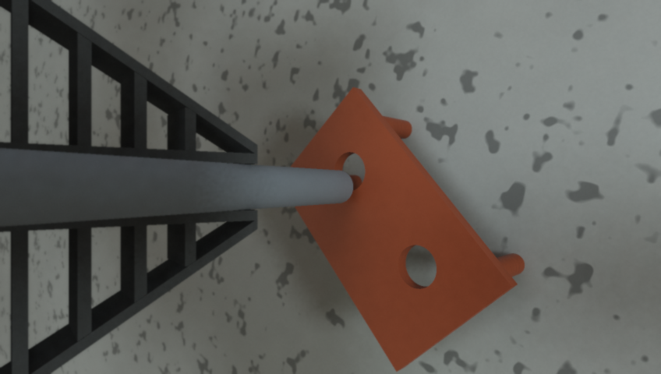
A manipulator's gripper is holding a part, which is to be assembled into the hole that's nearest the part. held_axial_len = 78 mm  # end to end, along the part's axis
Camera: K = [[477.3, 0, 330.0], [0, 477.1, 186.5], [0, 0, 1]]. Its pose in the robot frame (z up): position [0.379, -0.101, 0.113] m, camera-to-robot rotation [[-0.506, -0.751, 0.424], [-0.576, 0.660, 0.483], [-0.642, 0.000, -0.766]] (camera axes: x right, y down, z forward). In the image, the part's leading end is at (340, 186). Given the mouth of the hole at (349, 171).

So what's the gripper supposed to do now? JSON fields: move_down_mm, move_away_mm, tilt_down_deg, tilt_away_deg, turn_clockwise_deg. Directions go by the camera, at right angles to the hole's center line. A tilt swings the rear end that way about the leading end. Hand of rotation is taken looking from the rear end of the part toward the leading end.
{"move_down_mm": -3.6, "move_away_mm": -1.1, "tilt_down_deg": 0, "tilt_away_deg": 12, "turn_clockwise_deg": 0}
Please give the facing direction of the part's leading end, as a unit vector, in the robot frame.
[0.14, 0.15, -0.98]
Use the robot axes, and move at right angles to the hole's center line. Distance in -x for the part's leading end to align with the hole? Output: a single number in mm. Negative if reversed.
-1.9
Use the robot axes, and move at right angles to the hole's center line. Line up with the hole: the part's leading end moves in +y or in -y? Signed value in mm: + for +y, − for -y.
-3.3
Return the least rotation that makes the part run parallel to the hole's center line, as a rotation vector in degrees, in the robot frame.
[-9, 8, 0]
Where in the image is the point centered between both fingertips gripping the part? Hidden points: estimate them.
(245, 186)
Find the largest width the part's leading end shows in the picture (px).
24
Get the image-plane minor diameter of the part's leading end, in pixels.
21
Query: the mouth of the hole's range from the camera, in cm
11.2 cm
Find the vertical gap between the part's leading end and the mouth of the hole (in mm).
1.8
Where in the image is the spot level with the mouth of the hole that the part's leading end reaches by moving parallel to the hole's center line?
(345, 186)
